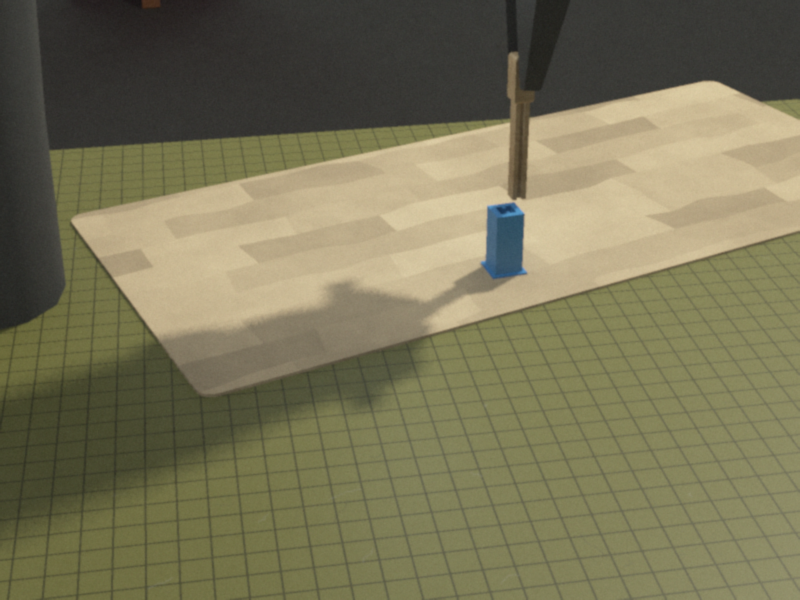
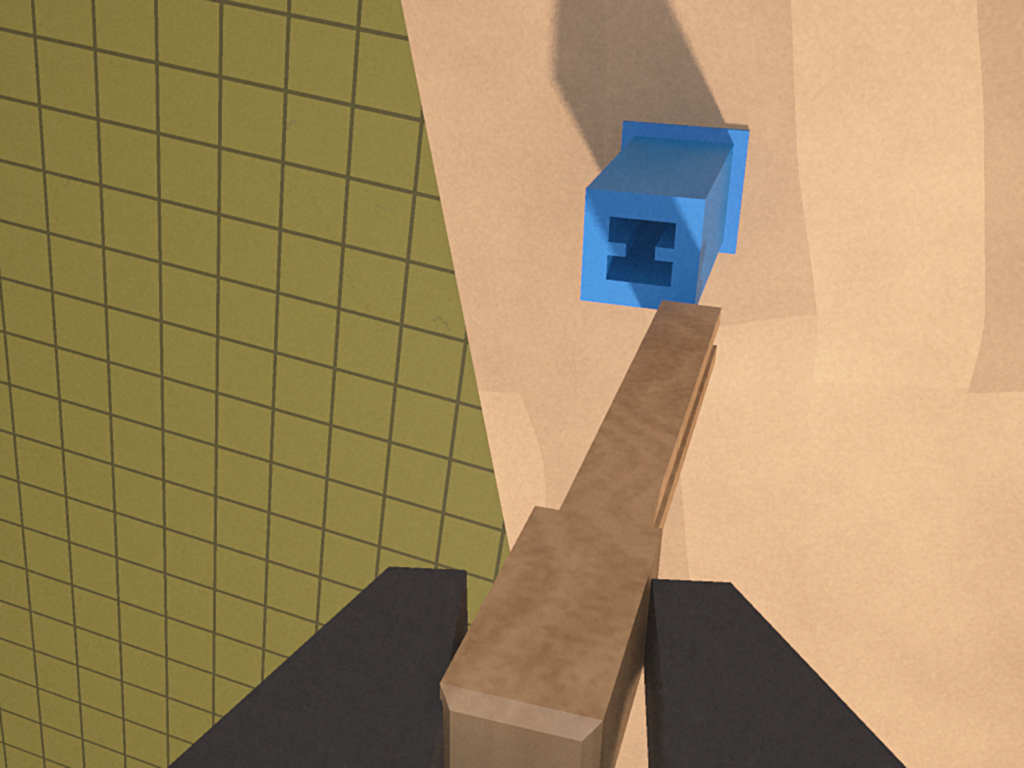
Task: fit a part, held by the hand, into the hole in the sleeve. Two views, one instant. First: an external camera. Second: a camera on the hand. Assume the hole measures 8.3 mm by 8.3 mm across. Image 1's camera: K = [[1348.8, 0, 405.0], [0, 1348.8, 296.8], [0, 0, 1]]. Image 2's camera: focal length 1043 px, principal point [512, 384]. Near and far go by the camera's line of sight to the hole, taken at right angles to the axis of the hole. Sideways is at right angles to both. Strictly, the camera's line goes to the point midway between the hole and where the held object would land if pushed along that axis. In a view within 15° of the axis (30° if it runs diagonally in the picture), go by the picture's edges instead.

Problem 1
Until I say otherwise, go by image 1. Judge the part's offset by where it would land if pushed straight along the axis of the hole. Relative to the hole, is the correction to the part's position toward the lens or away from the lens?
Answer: Toward the lens

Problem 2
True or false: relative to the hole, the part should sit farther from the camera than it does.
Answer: False

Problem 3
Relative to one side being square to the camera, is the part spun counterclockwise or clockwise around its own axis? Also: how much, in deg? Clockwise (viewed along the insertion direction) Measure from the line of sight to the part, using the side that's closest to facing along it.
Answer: Can't tell exactly from this view: somewhere between 7° counterclockwise and 40° counterclockwise. A closer look or another angle would help.

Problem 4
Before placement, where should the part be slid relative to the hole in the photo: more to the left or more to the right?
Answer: It should be slid more to the left.

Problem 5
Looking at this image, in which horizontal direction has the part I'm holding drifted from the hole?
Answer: To the right.
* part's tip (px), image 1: [516, 197]
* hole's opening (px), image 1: [505, 209]
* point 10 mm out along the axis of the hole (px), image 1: [506, 191]
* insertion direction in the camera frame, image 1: [0.00, 0.87, 0.49]
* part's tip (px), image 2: [689, 330]
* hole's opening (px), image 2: [640, 251]
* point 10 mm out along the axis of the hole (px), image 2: [624, 277]
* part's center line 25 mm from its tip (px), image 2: [655, 416]
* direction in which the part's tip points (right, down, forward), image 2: [0.29, -0.40, 0.87]
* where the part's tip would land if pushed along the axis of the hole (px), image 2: [692, 323]
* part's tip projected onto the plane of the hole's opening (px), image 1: [516, 201]
